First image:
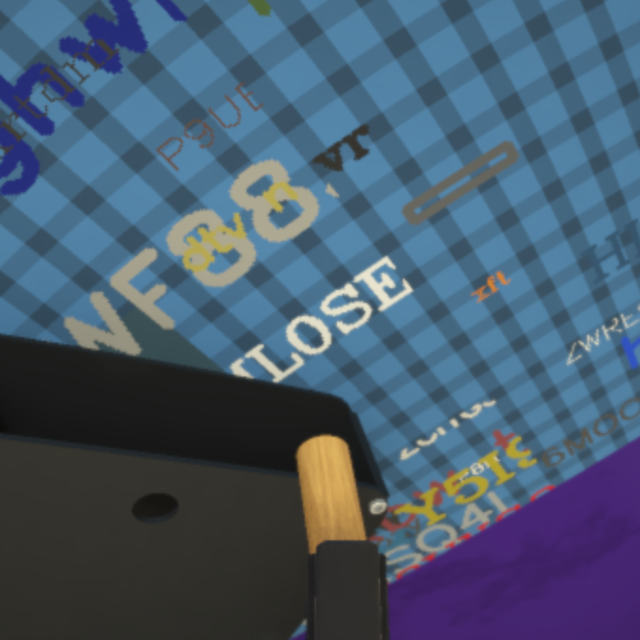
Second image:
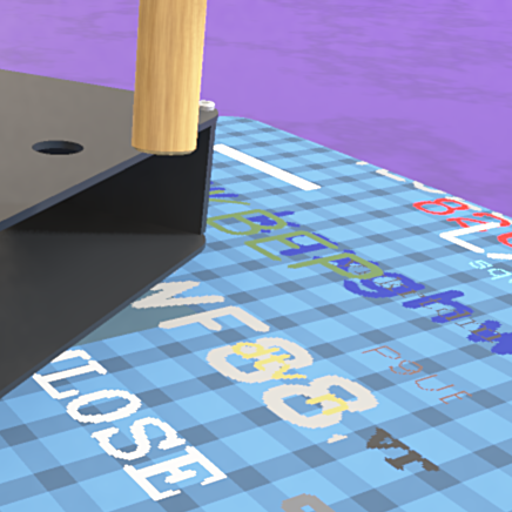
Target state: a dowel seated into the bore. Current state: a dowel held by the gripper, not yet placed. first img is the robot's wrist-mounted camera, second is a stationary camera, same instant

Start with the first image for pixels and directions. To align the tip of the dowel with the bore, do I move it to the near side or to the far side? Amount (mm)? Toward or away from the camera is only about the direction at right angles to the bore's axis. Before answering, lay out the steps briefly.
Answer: The first image: tip at (322, 451), bore at (155, 508)
The second image: tip at (163, 149), bore at (57, 147)
Let g be the gap along the axis, d the offset away from the first image's camera, and s the offset to the right in the first image
s ≈ 38.3 mm
In the first image it looks -6.6 mm out along the axis: 0.78 g + 0.62 d - 0.09 s = -6.6
In the second image it looks 17.7 mm across the axis (right is positive): -1.0 d - 0.04 s = 17.7
Solving: g = 11.2 mm, d = -19.2 mm
So: far side, 19.2 mm

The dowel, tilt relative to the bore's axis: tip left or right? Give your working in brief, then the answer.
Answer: Tip at (322, 451)
20 mm back along its center line: (335, 530)
If it were straight, that would be at (348, 528)
The difference has a component of 13.2 px left
At about 5.25 px/mm, that's 13.2 / 5.25 = 2.5 mm
Its tail end leans asin(2.5 / 20) = 7° that way, so its tip points right
So: right

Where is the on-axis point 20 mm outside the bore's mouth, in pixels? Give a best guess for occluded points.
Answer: (166, 579)

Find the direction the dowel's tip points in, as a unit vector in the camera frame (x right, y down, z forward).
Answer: [-0.14, -0.79, 0.60]

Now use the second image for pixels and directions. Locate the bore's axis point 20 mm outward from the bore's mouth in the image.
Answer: (59, 49)

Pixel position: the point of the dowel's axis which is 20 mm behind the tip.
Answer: (171, 24)

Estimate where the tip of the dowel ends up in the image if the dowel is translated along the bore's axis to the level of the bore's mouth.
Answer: (158, 213)

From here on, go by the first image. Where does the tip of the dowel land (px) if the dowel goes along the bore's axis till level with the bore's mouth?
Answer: (309, 413)
